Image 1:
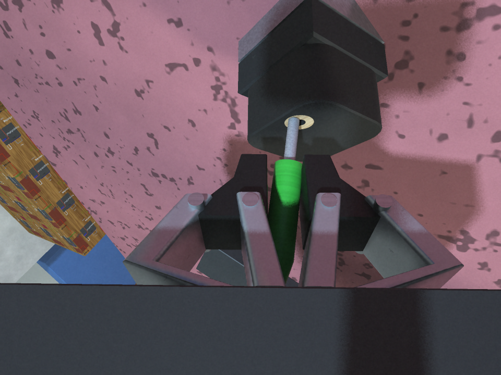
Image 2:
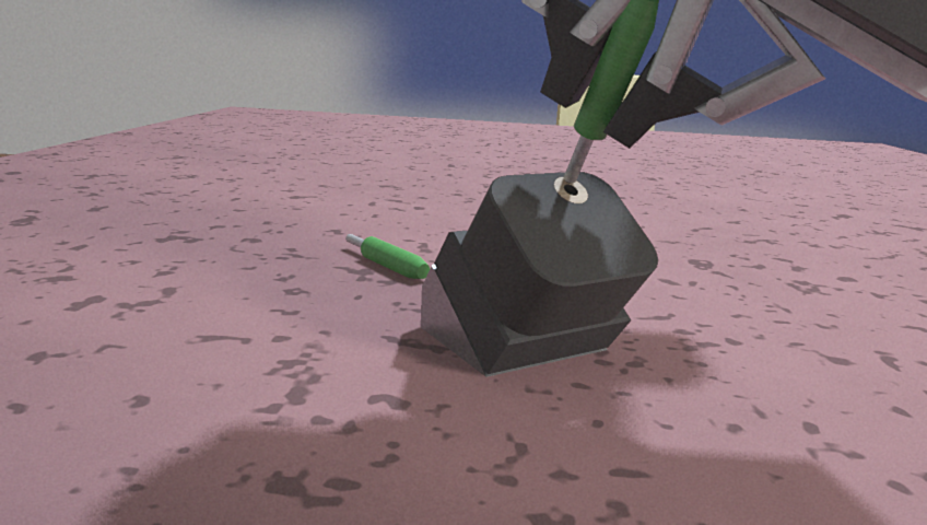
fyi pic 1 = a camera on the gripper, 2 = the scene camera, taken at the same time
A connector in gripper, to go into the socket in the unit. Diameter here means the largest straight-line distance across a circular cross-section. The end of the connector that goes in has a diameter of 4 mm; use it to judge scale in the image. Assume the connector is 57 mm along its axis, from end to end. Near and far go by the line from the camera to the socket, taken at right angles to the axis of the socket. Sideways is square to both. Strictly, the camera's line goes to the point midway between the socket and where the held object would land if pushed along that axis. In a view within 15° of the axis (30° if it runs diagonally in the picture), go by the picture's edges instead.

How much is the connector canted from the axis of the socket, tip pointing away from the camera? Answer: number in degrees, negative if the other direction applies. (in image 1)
+1.0
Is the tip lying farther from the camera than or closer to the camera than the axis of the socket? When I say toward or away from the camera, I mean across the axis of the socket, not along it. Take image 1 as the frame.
Closer
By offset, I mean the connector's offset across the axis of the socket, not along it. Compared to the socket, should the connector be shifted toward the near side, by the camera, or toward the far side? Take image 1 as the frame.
Toward the far side, 3.4 mm.
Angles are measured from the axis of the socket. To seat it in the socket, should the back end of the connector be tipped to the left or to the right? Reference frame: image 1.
right
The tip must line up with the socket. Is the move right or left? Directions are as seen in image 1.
Right
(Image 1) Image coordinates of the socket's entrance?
(299,122)
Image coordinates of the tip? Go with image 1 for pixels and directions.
(294,118)
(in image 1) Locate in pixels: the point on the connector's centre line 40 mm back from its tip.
(281,227)
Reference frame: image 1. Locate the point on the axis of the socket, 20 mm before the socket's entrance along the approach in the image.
(300,173)
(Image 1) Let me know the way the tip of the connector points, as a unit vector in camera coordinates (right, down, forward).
[0.14, -0.94, 0.31]
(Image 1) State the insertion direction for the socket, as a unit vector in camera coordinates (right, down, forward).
[0.01, -0.95, 0.32]
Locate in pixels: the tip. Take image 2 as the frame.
(569,180)
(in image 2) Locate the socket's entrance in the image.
(571,190)
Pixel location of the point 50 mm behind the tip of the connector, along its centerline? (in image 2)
(635,23)
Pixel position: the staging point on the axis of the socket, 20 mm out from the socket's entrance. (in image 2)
(602,138)
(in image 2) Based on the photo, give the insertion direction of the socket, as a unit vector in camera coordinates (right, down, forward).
[-0.33, 0.63, 0.70]
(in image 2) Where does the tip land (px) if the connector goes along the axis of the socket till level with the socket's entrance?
(568,181)
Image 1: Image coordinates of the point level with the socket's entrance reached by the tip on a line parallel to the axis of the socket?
(294,118)
